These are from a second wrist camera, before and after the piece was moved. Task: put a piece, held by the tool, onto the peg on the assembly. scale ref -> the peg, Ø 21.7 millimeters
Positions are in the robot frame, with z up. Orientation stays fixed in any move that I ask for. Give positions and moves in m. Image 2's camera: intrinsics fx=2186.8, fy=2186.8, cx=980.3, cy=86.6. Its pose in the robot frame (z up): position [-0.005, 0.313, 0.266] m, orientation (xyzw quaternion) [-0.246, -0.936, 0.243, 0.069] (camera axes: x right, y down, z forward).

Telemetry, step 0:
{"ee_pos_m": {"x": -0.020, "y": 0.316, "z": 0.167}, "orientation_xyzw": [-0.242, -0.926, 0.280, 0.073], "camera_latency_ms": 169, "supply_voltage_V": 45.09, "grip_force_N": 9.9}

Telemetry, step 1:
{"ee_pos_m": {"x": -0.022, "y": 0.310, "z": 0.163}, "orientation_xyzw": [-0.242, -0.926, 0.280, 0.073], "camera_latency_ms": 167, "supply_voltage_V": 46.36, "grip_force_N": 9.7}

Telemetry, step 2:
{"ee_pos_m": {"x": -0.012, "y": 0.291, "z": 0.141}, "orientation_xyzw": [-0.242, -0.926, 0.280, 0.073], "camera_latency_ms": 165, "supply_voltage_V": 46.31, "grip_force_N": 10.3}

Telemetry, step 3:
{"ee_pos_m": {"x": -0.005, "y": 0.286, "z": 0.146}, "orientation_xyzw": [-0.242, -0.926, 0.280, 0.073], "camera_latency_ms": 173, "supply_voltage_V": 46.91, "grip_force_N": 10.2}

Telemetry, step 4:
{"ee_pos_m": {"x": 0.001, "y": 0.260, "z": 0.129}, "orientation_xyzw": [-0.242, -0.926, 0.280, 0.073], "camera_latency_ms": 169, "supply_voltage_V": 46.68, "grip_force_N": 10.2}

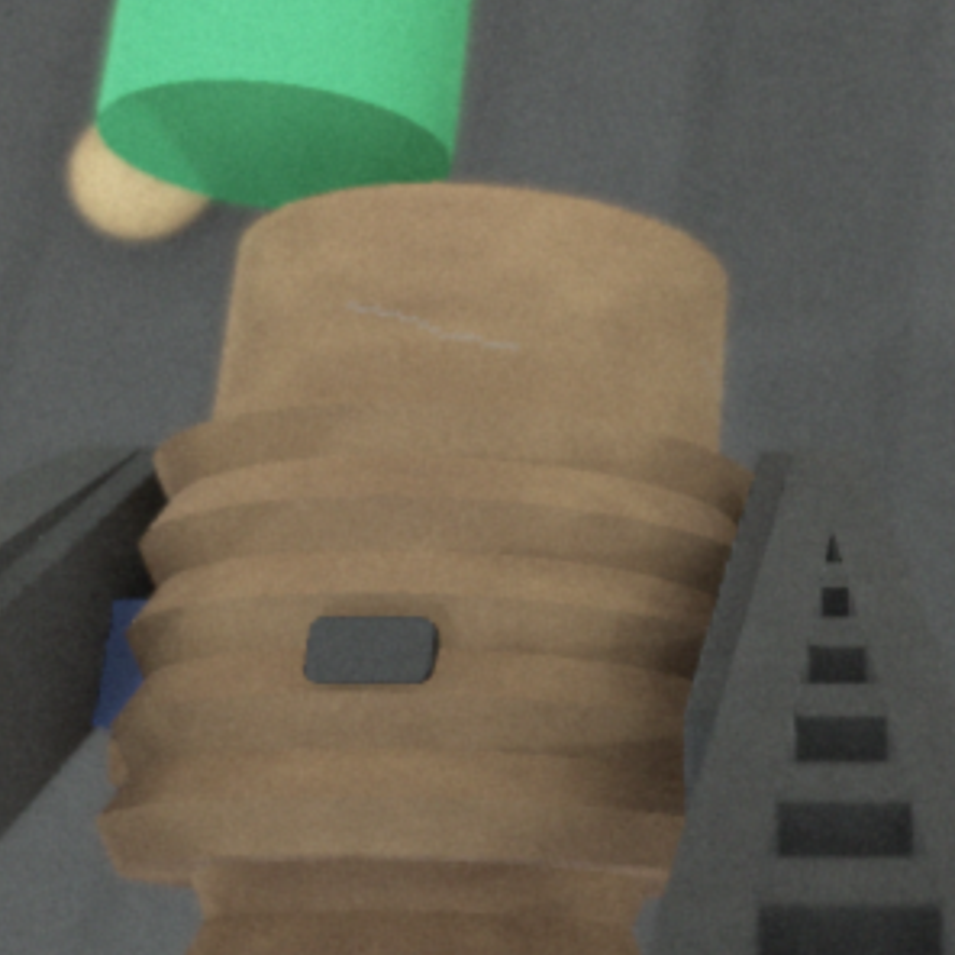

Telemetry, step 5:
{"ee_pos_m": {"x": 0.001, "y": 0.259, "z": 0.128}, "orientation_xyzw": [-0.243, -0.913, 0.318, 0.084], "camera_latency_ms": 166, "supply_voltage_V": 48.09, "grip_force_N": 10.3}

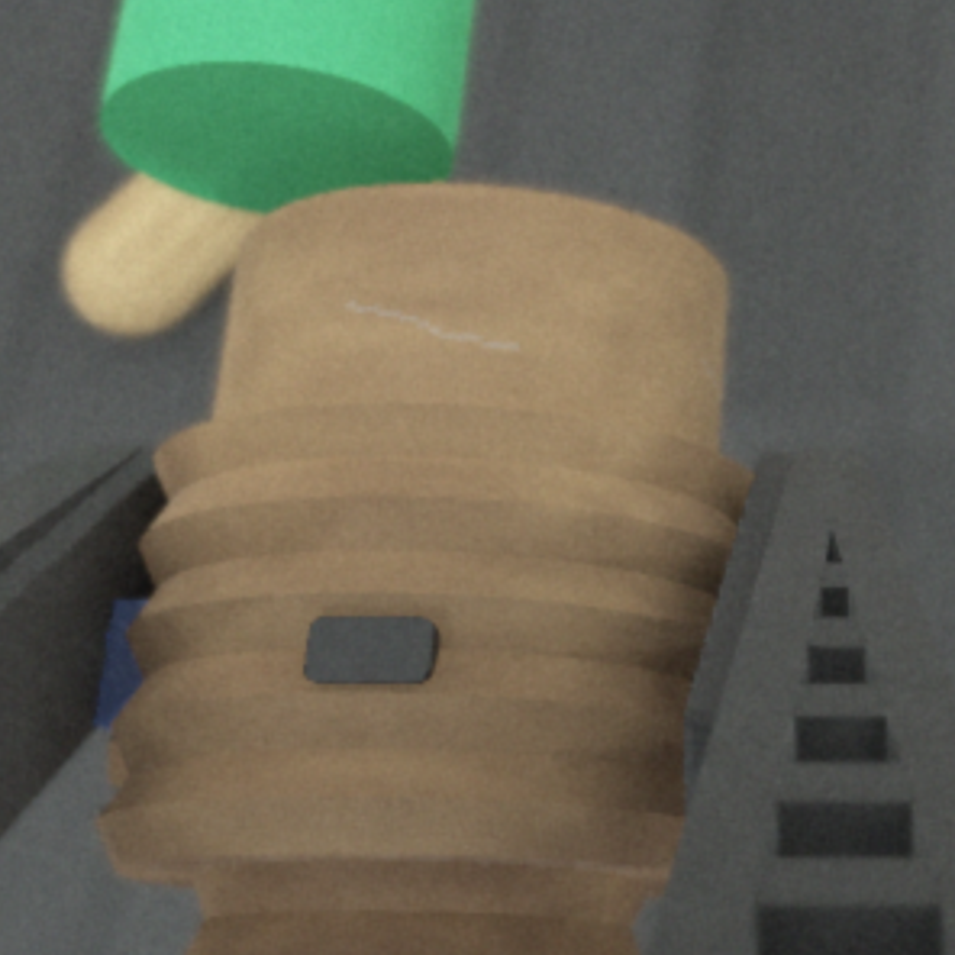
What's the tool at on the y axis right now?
0.259
